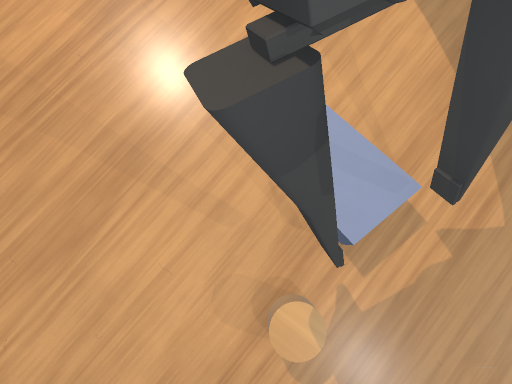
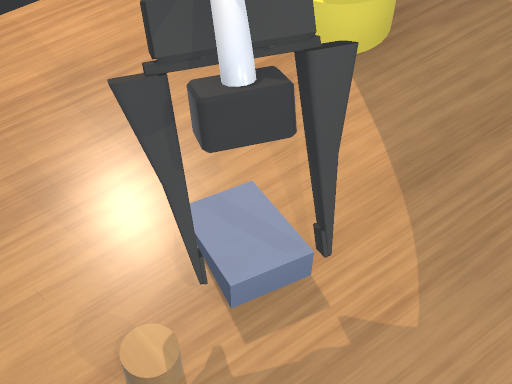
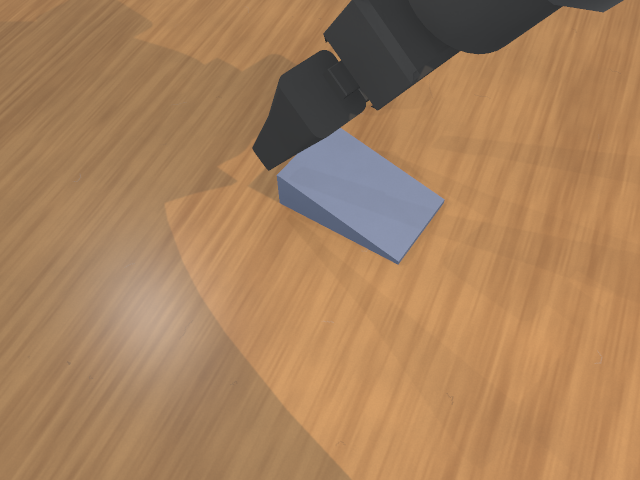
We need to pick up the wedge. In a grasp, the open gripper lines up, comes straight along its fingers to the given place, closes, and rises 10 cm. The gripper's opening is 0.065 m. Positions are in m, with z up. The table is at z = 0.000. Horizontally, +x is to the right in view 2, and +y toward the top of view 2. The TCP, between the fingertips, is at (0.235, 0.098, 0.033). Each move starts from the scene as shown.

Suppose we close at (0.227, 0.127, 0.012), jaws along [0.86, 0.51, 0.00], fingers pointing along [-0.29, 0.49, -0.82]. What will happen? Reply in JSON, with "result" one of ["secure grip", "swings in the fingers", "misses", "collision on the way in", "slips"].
{"result": "secure grip"}

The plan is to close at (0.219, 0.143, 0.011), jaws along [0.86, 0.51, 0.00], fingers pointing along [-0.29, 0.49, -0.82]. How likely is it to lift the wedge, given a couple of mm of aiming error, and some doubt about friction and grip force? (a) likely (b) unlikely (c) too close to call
a

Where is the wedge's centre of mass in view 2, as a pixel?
(249, 246)

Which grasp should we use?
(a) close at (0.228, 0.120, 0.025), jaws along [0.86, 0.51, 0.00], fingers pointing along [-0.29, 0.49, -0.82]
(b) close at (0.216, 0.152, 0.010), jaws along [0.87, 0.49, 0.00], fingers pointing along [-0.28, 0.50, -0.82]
(b)

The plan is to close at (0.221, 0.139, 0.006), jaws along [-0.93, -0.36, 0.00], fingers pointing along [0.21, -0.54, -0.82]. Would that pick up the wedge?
Yes

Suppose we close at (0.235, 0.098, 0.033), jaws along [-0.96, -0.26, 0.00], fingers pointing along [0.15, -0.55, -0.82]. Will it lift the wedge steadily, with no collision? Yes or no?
No

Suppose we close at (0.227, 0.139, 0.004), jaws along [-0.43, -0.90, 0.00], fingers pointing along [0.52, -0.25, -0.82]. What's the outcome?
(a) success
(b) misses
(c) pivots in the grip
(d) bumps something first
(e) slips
d

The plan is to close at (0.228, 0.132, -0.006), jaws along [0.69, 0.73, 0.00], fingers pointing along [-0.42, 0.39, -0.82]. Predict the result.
A finger hits the wedge on the way in.

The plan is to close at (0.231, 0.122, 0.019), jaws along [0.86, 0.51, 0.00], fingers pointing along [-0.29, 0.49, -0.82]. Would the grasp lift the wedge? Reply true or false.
true

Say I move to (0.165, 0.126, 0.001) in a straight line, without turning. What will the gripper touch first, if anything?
The wedge

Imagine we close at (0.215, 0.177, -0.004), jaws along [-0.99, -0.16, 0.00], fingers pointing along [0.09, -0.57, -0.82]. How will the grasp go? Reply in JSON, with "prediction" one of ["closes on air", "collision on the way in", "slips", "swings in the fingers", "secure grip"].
{"prediction": "collision on the way in"}

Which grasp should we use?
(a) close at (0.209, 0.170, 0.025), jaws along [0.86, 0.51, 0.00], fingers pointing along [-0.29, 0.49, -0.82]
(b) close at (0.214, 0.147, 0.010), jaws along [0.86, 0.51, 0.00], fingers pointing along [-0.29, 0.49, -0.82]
(b)
